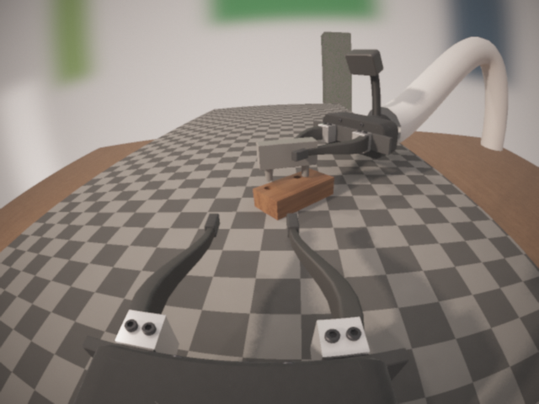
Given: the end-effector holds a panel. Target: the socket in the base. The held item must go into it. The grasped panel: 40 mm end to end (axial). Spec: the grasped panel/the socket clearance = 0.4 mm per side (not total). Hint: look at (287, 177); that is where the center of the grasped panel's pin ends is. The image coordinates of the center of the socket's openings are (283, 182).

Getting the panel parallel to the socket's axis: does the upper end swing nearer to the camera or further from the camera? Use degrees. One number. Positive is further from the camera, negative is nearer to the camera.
1

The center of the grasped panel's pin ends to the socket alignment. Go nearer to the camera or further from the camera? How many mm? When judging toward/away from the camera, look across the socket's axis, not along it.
Hard to tell from this view: somewhere between 9 mm nearer and 3 mm further. I'd look again from closer, or from another side.

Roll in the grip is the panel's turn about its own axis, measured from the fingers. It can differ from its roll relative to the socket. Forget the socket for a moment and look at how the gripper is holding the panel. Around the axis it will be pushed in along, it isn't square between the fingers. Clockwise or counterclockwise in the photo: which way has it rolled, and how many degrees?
clockwise, 27 degrees

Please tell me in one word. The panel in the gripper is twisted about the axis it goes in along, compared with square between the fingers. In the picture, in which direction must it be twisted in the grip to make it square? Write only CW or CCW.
CCW

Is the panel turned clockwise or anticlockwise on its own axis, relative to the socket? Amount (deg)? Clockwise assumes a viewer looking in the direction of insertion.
clockwise, 27 degrees

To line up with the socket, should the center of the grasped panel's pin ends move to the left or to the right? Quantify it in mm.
left, 4 mm

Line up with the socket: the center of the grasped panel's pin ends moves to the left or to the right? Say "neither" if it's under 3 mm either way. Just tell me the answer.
left
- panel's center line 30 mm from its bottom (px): (287, 150)
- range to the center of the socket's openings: 26.4 cm
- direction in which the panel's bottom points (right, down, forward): [0.05, 0.88, 0.48]
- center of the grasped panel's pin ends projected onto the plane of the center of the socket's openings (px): (287, 180)
